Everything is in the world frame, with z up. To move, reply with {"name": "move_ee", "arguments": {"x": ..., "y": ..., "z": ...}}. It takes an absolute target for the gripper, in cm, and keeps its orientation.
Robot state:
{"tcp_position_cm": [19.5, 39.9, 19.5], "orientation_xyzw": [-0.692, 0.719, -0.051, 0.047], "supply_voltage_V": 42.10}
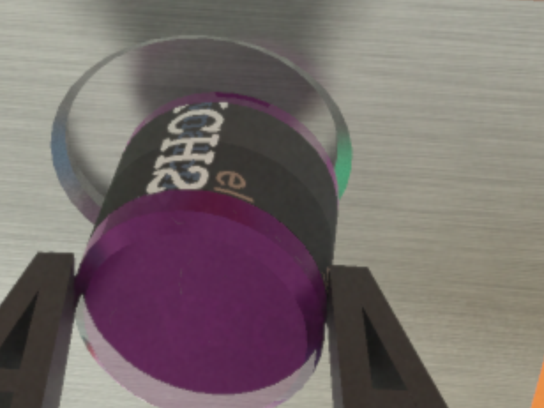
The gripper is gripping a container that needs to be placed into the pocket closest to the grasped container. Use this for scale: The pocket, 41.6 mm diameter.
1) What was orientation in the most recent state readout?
[-0.692, 0.719, -0.051, 0.047]

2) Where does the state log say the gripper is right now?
[19.5, 39.9, 19.5]

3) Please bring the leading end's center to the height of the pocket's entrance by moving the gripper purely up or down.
{"name": "move_ee", "arguments": {"x": 19.5, "y": 39.9, "z": 19.0}}
